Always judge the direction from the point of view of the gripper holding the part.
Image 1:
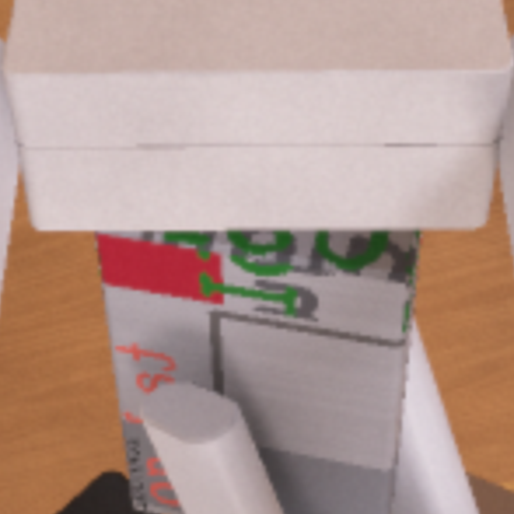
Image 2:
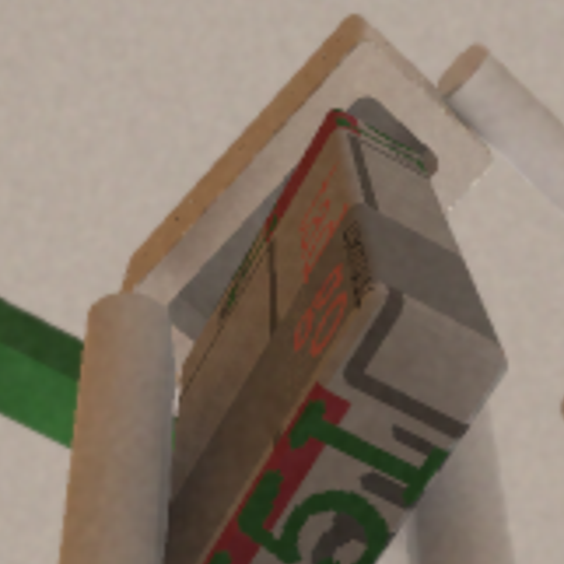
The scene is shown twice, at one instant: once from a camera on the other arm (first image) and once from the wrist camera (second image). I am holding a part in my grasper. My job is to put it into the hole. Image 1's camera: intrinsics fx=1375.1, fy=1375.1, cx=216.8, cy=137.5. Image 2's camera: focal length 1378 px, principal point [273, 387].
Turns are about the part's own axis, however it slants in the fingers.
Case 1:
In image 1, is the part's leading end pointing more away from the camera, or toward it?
Toward

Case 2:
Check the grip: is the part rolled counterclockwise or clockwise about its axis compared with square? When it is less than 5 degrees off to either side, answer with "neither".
Clockwise
